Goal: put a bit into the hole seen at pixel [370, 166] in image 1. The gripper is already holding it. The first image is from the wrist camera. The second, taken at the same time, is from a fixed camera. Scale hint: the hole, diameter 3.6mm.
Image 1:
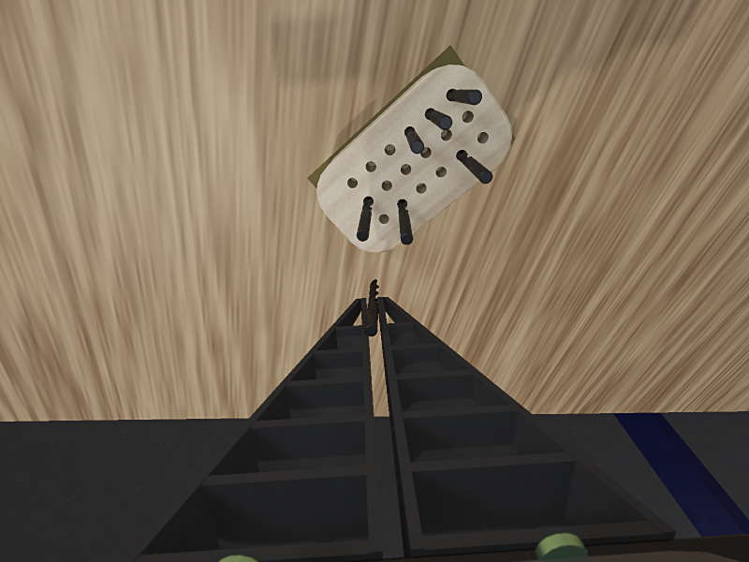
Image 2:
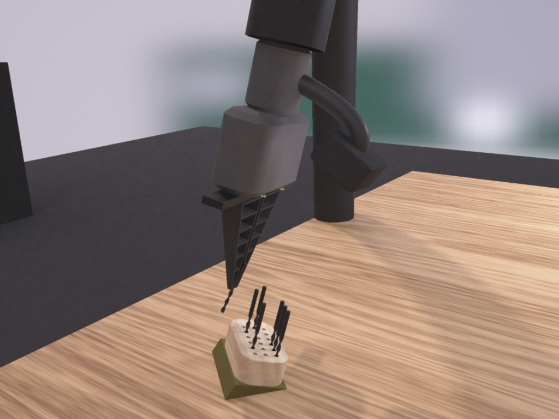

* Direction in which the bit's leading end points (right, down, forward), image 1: [0.03, -0.23, 0.97]
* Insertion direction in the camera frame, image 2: [-0.24, 0.95, 0.22]
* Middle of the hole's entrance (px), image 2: (266, 334)
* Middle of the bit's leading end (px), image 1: (374, 283)
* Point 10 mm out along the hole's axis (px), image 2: (269, 322)
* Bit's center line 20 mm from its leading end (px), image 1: (373, 298)
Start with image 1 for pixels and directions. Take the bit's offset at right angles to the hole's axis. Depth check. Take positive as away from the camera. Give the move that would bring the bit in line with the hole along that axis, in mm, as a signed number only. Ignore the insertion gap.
-41.4
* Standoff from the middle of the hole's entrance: 2.7 mm
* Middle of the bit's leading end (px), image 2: (222, 311)
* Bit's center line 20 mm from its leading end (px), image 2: (231, 291)
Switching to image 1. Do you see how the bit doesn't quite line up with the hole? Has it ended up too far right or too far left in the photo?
It's ended up too far right.
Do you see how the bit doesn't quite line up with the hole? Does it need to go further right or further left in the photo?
It needs to go further left.
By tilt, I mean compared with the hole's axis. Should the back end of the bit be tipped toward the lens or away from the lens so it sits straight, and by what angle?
Away from the lens, 11°
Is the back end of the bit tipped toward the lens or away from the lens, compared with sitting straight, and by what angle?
Toward the lens, 11°
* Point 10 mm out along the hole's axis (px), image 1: (369, 172)
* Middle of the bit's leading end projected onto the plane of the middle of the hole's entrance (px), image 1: (374, 280)
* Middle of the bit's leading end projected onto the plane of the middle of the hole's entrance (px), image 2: (221, 314)
